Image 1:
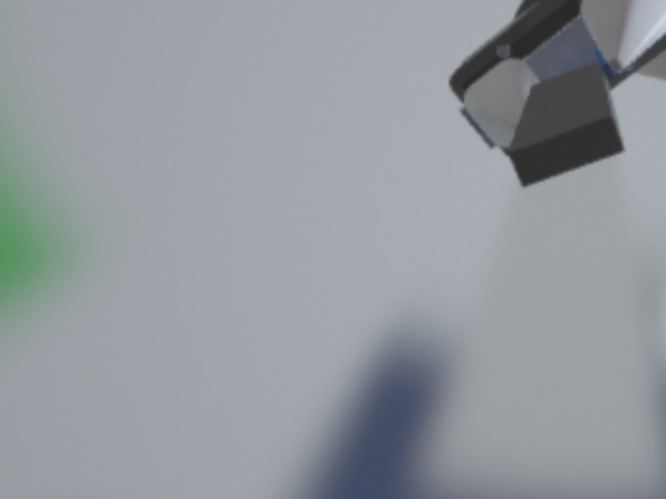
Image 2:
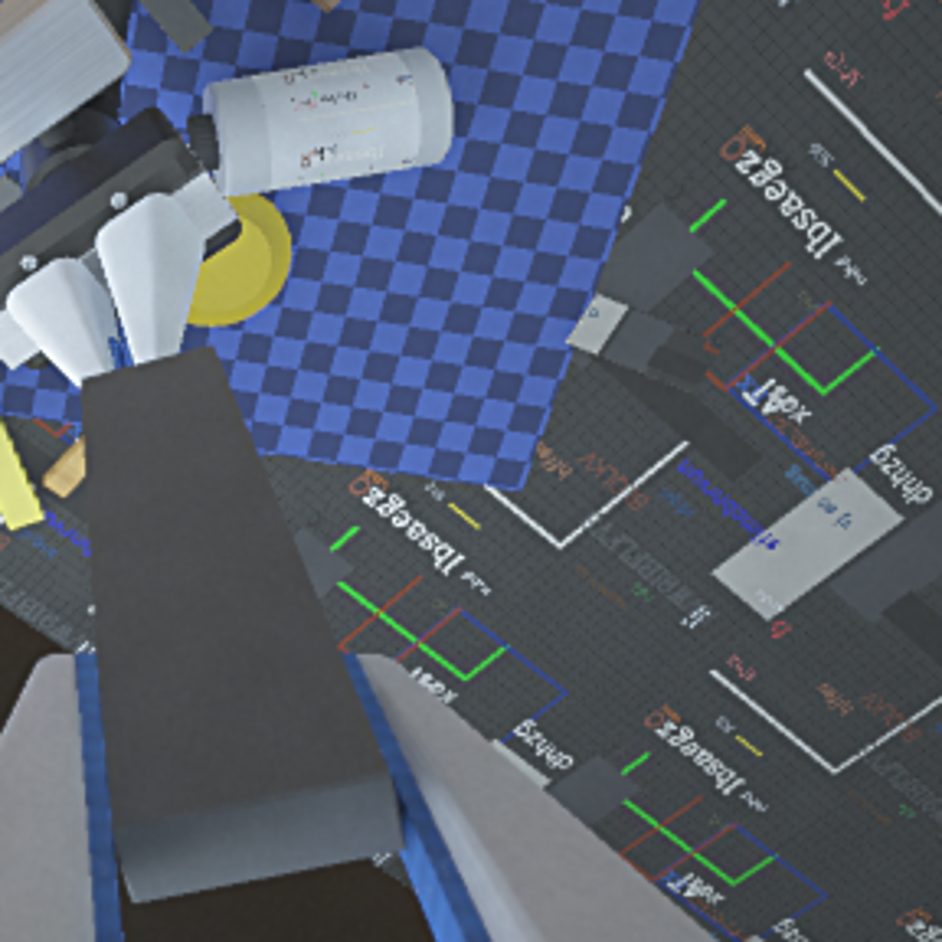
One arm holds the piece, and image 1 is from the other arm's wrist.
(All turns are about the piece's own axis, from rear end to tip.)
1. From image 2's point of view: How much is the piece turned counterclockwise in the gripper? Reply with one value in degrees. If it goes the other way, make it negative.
16.7
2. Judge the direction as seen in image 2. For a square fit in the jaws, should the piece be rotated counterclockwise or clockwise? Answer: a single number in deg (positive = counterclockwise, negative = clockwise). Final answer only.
-16.7
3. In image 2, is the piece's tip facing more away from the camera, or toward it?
away
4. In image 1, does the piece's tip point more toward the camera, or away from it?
toward
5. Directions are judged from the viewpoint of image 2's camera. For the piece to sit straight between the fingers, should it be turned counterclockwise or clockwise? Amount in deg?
clockwise, 16.7°
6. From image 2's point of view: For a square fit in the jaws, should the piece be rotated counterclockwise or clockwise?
clockwise
